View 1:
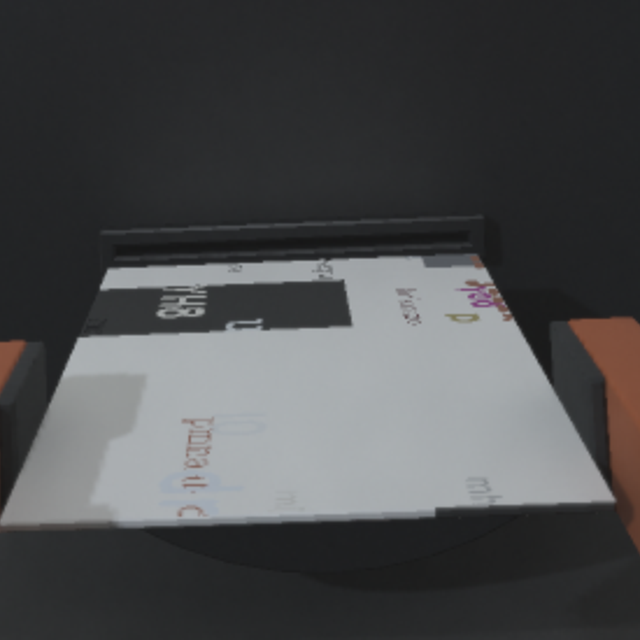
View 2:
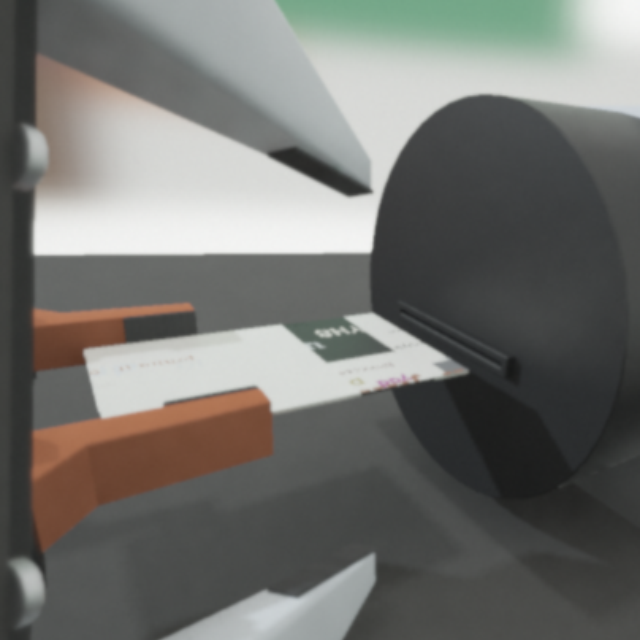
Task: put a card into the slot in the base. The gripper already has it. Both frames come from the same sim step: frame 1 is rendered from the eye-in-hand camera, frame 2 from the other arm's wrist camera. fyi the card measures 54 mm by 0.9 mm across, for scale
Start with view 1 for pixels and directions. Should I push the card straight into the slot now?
Yes. It's lined up and straight, so guide it straight in.
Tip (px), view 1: [291, 264]
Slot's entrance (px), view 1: [291, 245]
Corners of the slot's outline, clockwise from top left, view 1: [122, 248], [462, 234], [463, 243], [122, 257]
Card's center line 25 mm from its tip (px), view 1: [294, 313]
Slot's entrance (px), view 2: [444, 335]
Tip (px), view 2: [415, 339]
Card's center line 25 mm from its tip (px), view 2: [341, 351]
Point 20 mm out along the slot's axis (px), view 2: [390, 343]
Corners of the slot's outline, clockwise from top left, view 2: [402, 310], [498, 362], [497, 366], [401, 313]
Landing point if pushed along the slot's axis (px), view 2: [444, 334]
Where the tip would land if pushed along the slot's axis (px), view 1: [291, 245]
